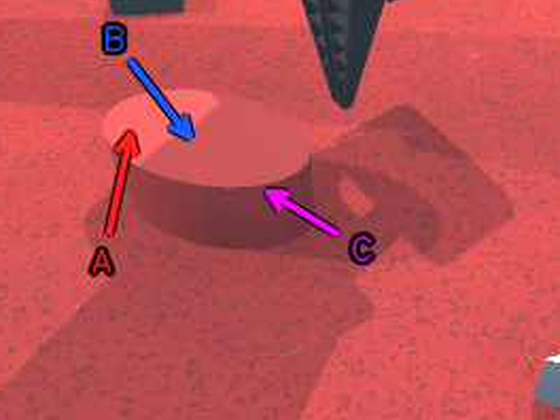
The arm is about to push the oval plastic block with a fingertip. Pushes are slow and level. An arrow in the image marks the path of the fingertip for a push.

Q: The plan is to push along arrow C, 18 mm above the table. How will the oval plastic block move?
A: It slides along with almost no turn.
